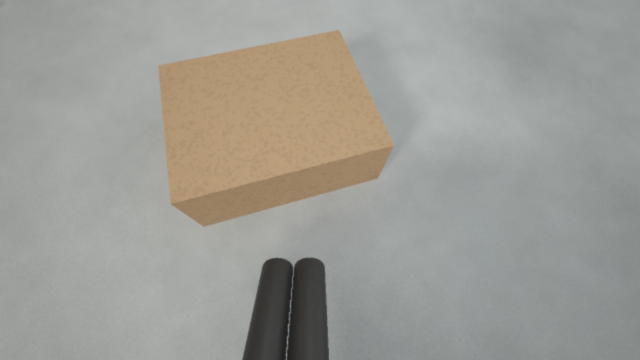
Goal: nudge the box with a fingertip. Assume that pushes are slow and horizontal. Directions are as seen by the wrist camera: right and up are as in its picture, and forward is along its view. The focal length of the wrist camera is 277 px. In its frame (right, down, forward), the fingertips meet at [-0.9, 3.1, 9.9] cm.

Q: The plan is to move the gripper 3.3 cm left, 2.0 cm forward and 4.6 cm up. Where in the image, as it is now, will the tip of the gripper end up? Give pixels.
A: [220, 145]

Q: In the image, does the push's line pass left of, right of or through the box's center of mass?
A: Left of it

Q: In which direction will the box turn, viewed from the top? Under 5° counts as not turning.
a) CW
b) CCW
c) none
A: a
